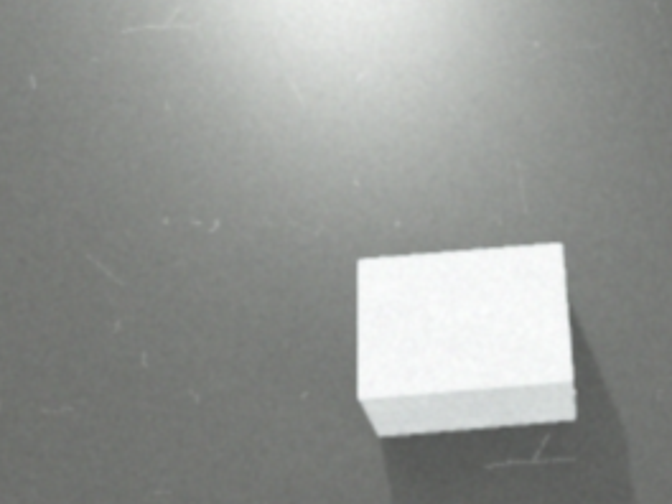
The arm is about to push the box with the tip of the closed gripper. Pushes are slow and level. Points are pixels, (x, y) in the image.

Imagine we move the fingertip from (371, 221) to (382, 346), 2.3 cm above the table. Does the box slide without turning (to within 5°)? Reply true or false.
false
